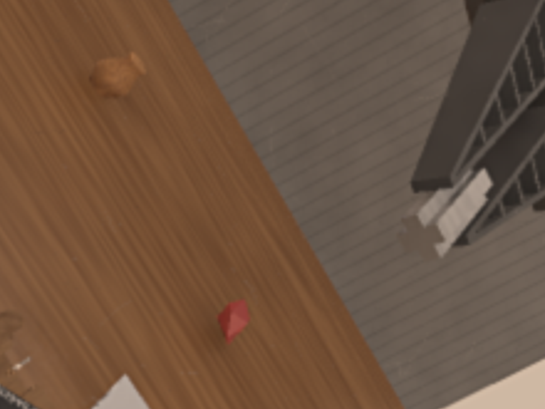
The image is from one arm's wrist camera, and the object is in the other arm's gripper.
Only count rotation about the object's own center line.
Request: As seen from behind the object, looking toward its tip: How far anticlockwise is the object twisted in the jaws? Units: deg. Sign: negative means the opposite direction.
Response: -13
